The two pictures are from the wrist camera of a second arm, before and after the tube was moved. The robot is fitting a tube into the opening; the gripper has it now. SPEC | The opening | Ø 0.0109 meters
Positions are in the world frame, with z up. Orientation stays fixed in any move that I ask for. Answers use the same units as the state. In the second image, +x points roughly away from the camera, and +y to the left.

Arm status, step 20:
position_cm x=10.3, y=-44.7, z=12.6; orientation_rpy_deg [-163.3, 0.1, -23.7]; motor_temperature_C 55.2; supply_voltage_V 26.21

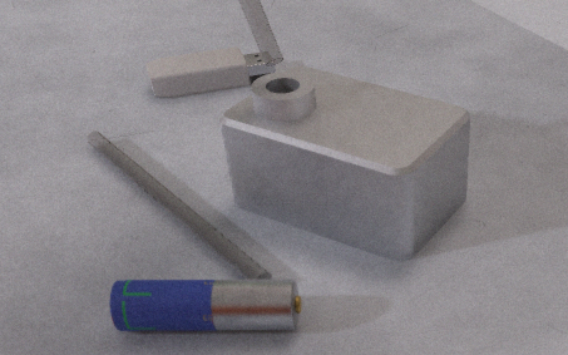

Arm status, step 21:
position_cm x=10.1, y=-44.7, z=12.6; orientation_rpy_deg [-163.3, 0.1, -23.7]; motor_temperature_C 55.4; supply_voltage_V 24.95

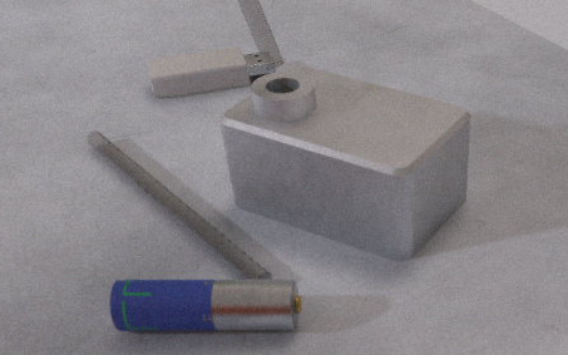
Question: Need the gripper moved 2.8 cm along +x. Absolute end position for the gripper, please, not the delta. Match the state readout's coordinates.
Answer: x=12.9, y=-44.7, z=12.6

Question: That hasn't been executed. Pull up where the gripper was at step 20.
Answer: x=10.3, y=-44.7, z=12.6

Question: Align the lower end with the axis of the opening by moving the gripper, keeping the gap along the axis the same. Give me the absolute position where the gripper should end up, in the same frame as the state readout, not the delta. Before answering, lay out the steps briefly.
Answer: Now at x=10.1, y=-44.7, z=12.6
Move by x=-0.1, y=-0.2, z=0.0
x: 10.1 - 0.1 = 10.0
y: -44.7 - 0.2 = -44.9
z: 12.6 + 0.0 = 12.6
Answer: x=10.0, y=-44.9, z=12.6
